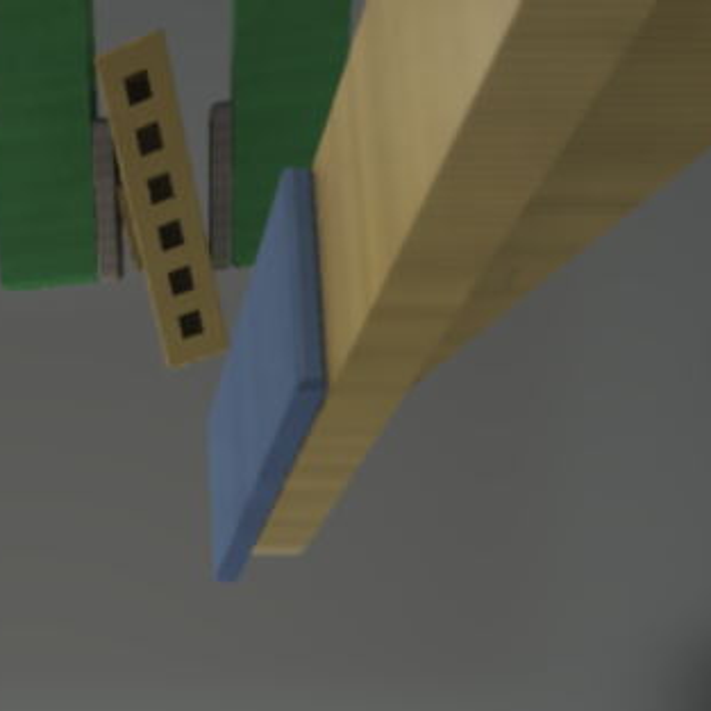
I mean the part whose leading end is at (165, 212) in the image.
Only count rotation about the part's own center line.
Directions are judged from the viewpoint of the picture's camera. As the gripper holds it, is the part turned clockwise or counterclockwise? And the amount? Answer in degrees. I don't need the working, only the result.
13° counterclockwise

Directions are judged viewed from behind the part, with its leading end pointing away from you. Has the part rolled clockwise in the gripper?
yes
